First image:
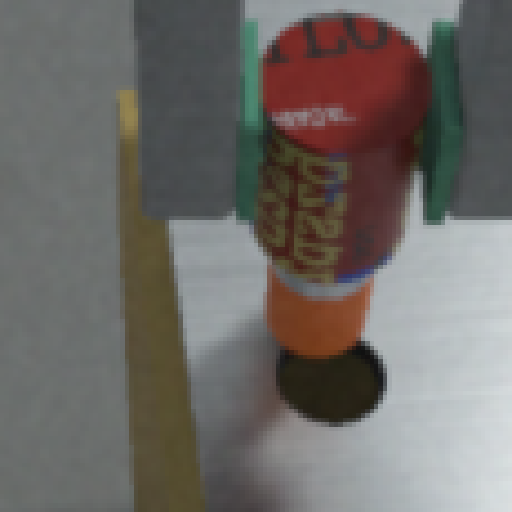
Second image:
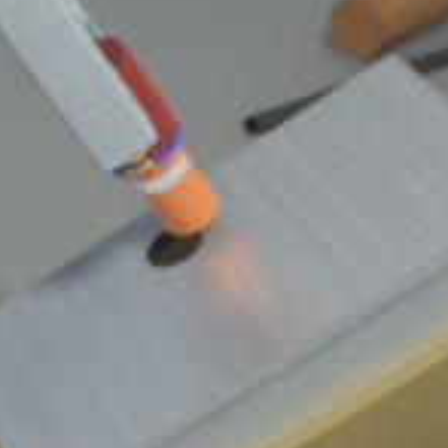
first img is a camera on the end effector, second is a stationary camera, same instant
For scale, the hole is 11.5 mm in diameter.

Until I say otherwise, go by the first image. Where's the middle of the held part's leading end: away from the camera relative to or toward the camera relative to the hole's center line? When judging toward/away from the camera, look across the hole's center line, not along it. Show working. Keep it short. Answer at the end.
The first image: leading end at (315,314), hole at (331,376)
The second image: leading end at (193,216), hole at (174,245)
Let g be the gap along the axis, d the offset away from the first image's camera, and s the offset to the right in the first image
s ≈ -2.9 mm
In the first image it looks 6.4 mm out along the axis: 0.53 g + 0.84 d + 0.01 s = 6.4
In the second image it looks 3.3 mm out along the axis: 0.8 g - 0.13 d - 0.58 s = 3.3
Solving: g = 3.0 mm, d = 5.8 mm
=> Away
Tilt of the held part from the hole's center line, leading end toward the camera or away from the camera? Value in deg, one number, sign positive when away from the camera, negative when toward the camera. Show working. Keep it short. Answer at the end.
If it were straight, the held part would be seen about 34° from end-on
It's seen about 30° from end-on
Its rear end leans 34 - 30 = 4° toward the camera, so its leading end points away from the camera
=> 4
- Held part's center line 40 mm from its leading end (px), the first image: (342,99)
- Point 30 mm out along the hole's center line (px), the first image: (360,211)
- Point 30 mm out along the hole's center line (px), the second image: (112,140)
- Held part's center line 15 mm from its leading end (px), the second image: (157,165)
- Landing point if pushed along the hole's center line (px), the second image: (199,226)
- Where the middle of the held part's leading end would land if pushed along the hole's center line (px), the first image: (313,328)
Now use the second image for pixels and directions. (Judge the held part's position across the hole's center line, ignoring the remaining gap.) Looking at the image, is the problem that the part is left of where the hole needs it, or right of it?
It's right of it.
